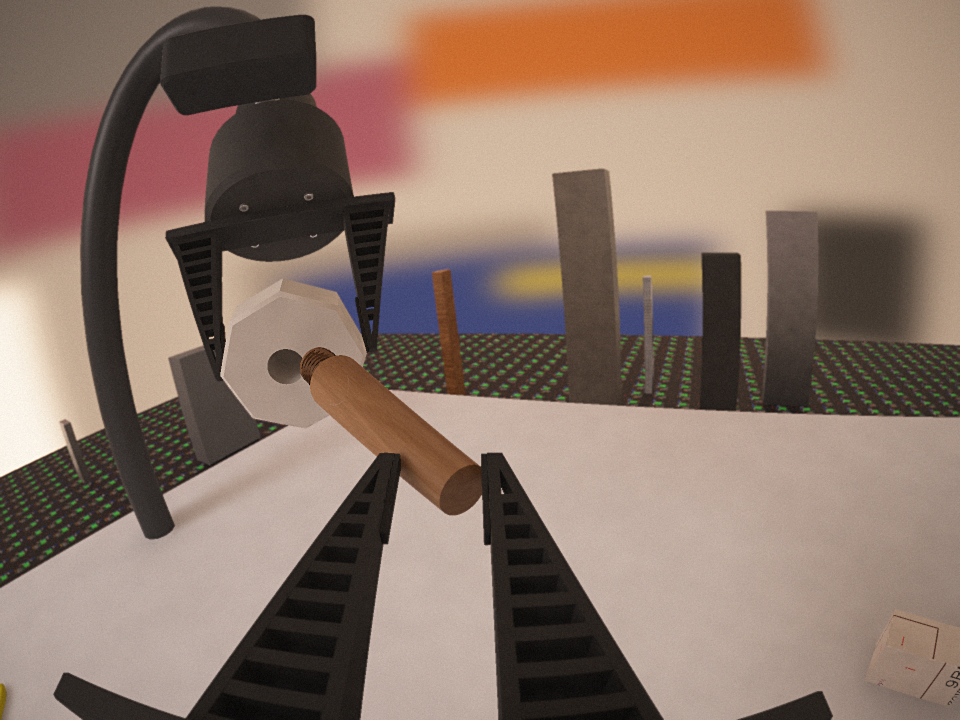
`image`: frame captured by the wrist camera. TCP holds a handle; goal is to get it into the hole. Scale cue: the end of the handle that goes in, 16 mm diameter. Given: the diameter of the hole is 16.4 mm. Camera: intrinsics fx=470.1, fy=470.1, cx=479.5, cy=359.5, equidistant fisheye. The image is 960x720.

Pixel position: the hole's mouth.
(286, 366)
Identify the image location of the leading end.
(317, 365)
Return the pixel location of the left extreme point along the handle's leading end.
(300, 366)
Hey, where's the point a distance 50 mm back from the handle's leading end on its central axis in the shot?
(374, 416)
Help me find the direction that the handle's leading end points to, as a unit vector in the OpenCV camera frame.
[-0.64, -0.32, 0.70]
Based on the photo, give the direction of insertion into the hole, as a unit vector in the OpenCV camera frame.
[-0.32, -0.42, 0.85]
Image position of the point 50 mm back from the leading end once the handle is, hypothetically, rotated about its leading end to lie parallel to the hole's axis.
(320, 433)
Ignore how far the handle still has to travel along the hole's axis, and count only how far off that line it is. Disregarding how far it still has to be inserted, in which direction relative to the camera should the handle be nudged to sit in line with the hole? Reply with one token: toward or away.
away
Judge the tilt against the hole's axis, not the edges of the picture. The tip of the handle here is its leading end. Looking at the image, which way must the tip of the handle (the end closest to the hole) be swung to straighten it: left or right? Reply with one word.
right
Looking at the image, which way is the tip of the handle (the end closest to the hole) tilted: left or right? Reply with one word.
left
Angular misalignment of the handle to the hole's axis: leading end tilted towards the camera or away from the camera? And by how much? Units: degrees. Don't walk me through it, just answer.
Away, 6°
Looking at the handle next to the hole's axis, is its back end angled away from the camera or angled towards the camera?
Towards
